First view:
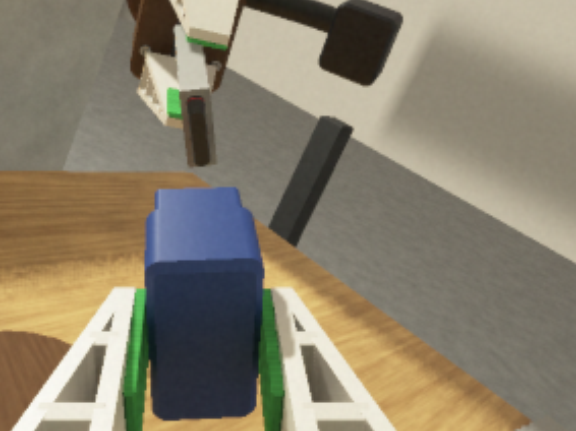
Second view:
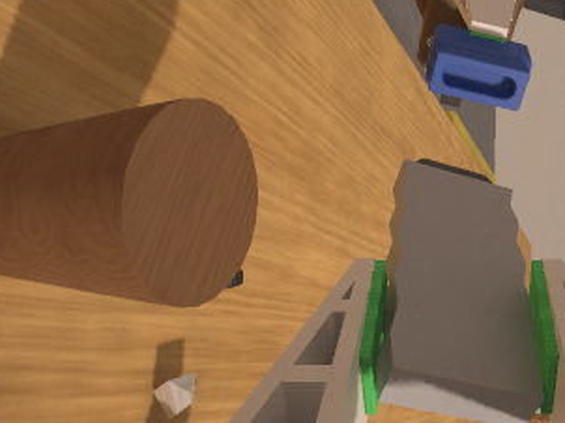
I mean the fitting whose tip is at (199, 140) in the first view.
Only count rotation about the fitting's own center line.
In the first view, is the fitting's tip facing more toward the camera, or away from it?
Toward
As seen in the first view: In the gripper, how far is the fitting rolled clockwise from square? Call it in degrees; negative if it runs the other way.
-20
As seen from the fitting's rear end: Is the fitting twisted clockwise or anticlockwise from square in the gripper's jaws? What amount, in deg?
Clockwise, 20 deg
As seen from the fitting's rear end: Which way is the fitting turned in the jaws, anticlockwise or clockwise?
Clockwise
